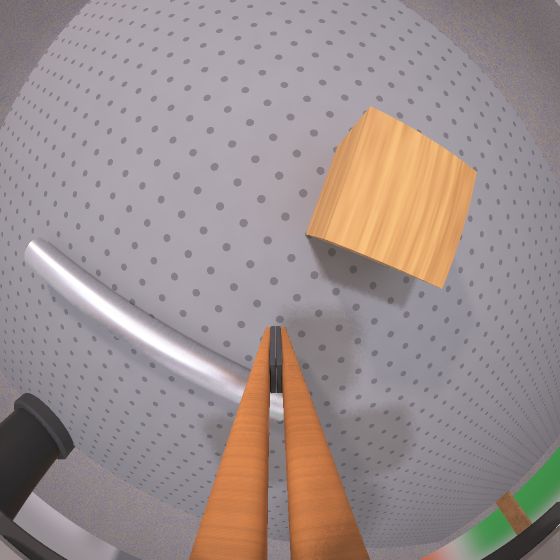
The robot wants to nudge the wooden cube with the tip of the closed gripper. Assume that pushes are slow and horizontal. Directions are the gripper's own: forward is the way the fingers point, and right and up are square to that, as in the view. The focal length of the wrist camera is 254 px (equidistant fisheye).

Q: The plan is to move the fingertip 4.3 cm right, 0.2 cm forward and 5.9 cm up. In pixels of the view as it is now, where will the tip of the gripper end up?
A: [359, 228]

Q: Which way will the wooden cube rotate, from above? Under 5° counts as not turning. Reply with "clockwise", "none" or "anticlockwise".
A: none
